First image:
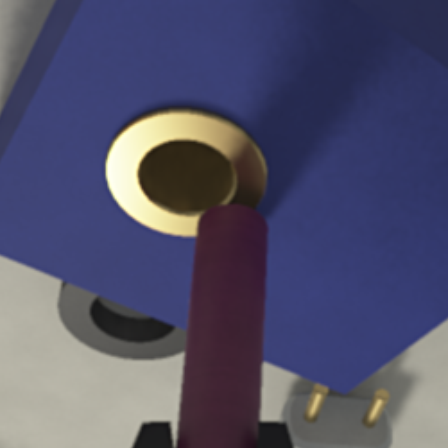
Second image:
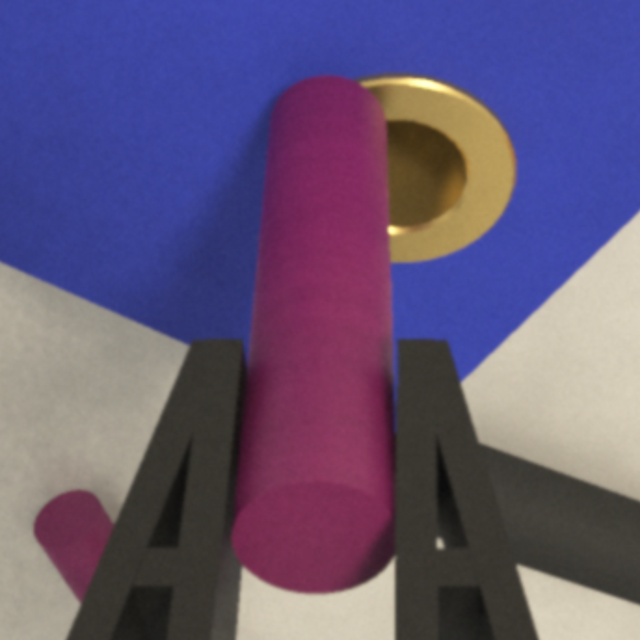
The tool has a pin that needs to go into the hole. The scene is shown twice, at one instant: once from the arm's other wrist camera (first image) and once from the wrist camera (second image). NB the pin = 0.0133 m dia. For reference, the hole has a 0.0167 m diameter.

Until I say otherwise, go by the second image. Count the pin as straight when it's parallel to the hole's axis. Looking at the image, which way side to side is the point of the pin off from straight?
Left
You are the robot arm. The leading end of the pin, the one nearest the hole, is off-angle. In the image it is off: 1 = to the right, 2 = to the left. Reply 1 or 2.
2
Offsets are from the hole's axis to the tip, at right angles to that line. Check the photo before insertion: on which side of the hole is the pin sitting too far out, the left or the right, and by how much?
The left, 8.3 mm
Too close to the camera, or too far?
Too close.
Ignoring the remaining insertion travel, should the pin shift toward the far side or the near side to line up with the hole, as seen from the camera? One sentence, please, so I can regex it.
It should shift toward the far side.
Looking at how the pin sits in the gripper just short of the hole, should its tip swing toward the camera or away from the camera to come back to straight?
Its tip should swing 6° toward the camera.
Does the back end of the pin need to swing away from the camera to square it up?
Yes
